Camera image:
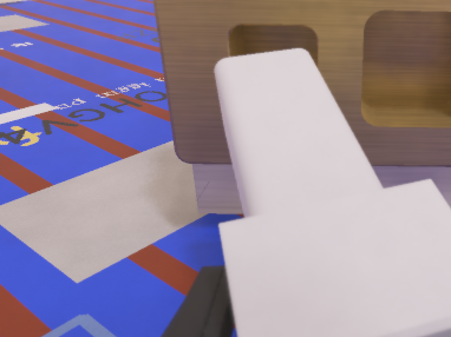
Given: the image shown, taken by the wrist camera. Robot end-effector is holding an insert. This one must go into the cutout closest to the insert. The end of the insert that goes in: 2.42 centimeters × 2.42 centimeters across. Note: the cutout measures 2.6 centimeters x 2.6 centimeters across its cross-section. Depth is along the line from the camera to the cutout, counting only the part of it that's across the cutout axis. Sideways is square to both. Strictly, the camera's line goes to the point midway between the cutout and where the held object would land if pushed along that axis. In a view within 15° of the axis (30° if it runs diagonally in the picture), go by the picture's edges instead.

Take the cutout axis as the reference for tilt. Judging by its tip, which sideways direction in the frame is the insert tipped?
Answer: Left
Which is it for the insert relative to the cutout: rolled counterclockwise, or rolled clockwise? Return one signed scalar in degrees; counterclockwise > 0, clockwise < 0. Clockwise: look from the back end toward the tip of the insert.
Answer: 3
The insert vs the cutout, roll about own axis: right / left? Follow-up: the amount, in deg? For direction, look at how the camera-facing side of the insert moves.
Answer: left, 3°
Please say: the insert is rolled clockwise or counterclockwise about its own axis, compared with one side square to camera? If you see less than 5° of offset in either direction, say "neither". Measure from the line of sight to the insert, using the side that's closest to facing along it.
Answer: clockwise
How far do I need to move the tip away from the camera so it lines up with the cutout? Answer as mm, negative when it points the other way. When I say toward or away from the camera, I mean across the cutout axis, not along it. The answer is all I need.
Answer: 0
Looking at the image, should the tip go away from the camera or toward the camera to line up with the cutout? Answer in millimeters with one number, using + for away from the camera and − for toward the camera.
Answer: 0
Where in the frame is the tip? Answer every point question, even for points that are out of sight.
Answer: (266, 95)
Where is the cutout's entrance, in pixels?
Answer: (274, 69)
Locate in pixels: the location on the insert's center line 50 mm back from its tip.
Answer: (316, 229)
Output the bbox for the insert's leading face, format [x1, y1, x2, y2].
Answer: [212, 46, 313, 140]
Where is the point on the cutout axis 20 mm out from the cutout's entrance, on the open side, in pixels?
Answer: (265, 91)
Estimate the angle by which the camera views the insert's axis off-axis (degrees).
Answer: 32°
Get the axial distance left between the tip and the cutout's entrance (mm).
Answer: 24 mm
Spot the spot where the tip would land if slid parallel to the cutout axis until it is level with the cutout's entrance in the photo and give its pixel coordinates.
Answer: (277, 69)
